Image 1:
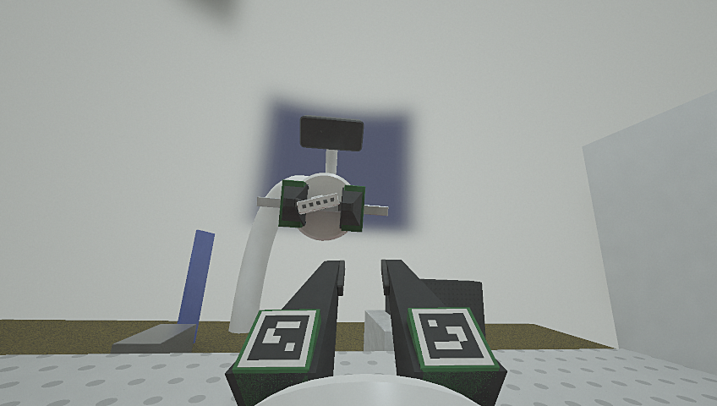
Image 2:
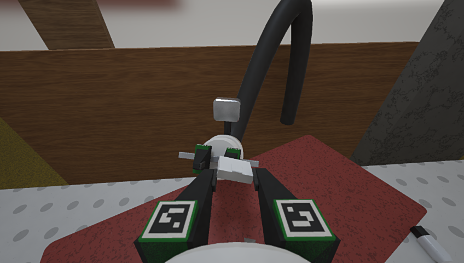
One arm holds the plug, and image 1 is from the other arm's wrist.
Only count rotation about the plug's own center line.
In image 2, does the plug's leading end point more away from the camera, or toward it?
Away
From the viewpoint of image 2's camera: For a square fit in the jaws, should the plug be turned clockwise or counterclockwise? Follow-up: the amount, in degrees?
18° counterclockwise
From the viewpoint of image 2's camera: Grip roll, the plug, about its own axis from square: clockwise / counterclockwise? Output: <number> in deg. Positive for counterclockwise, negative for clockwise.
-18
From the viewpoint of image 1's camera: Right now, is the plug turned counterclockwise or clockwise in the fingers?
Counterclockwise
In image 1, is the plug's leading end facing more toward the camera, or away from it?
Toward
